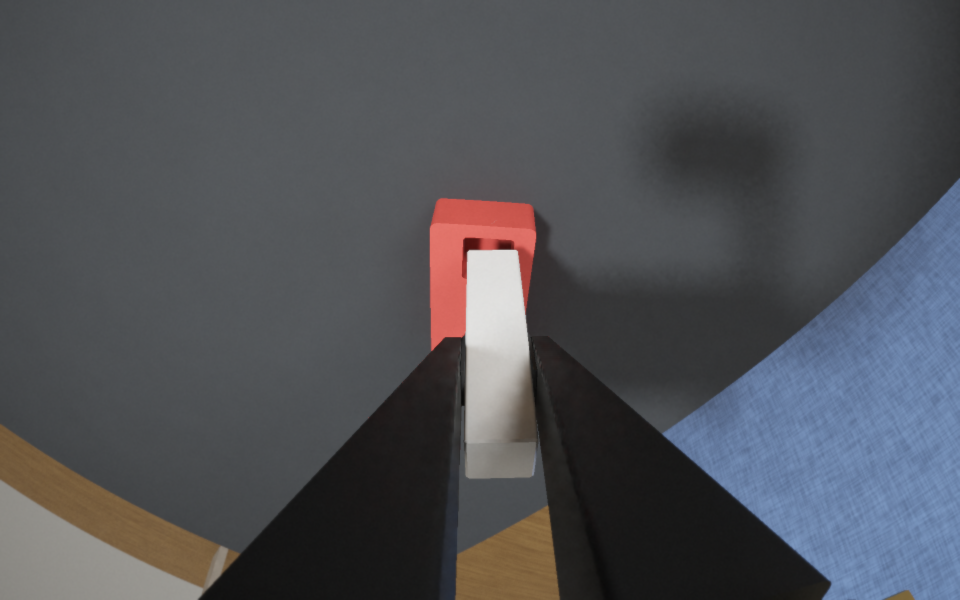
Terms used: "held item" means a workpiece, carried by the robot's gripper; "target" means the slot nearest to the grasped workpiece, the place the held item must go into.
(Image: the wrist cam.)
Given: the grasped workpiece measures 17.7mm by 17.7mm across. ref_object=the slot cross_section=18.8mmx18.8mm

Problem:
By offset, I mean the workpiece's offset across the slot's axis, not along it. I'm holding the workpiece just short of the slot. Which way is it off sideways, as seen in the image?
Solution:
Right.

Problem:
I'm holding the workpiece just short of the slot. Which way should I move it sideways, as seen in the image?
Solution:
Left.

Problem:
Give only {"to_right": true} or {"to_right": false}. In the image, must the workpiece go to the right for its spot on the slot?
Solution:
{"to_right": false}

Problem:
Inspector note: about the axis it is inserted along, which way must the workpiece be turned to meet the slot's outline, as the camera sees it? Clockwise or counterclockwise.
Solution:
clockwise

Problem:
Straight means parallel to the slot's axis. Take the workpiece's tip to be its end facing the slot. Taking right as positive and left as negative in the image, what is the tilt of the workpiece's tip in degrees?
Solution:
-3°

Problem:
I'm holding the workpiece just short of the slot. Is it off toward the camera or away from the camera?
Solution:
It's off toward the camera.
